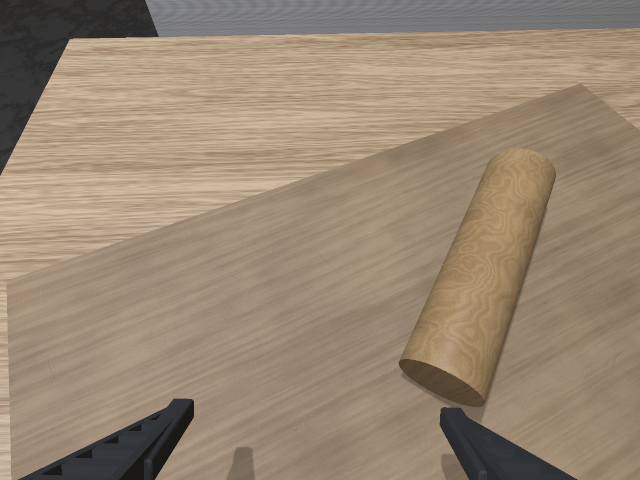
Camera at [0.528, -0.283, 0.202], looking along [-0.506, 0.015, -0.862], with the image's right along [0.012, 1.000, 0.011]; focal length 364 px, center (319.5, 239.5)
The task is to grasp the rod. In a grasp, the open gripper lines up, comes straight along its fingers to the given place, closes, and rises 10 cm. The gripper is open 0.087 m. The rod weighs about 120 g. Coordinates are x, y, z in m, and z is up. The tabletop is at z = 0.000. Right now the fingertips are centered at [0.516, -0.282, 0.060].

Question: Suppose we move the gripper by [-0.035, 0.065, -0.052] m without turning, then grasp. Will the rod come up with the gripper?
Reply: Yes

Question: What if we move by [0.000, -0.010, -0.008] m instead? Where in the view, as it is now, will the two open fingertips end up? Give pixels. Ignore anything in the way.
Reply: [172, 411] and [405, 418]

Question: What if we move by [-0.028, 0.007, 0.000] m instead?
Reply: [224, 330] and [445, 337]
